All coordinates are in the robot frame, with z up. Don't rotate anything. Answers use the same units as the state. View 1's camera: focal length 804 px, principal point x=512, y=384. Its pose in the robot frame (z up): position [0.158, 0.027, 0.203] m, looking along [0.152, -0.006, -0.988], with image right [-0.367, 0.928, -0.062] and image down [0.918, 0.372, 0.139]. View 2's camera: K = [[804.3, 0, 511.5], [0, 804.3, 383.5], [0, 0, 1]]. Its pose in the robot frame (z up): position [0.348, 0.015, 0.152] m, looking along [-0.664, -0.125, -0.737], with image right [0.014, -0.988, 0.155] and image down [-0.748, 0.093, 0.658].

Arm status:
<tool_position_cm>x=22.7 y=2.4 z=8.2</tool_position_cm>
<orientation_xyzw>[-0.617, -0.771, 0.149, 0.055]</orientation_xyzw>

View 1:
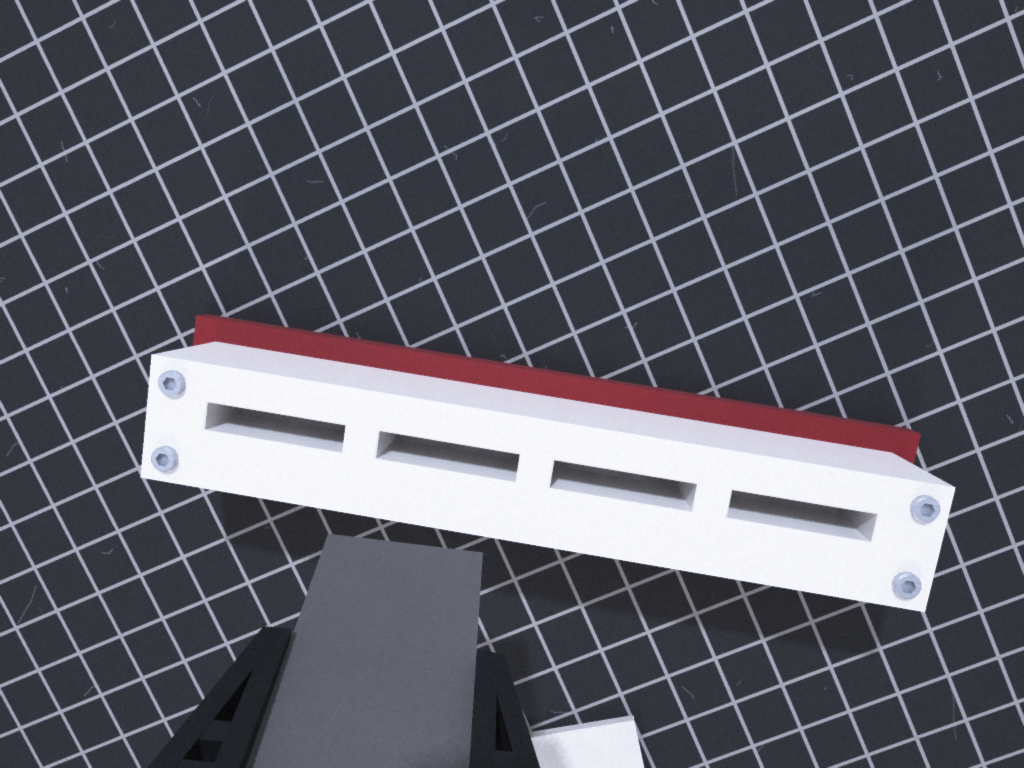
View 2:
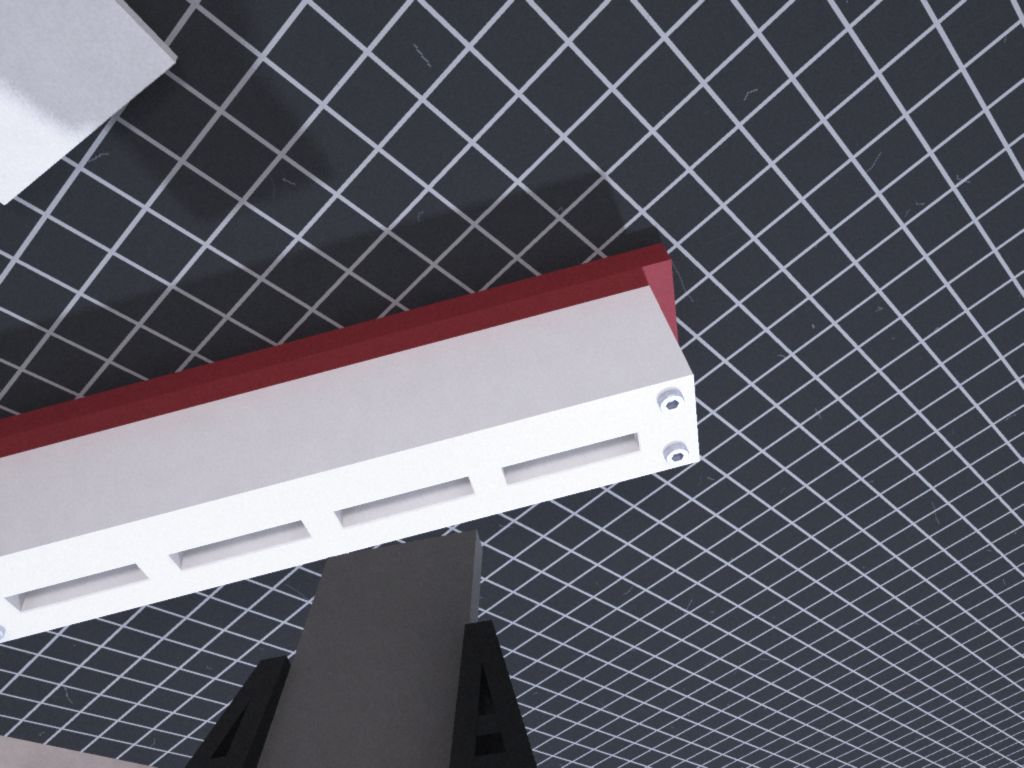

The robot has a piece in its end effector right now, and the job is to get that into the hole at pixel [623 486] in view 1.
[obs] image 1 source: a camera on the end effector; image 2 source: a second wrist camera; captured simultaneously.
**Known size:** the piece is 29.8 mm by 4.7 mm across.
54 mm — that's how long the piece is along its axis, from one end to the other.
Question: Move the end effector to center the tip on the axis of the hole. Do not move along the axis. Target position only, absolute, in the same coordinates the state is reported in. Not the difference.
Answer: x=20.4 y=6.2 z=8.2
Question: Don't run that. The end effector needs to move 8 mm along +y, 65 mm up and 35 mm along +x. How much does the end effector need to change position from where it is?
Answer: x=3.5 y=0.8 z=6.5
